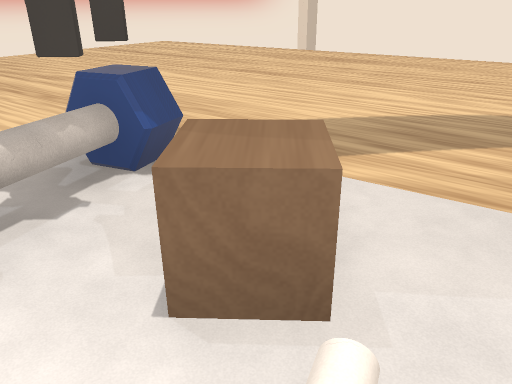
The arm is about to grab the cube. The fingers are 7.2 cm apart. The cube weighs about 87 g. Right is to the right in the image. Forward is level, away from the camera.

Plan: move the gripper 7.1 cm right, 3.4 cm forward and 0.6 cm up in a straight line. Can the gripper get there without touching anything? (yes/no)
yes
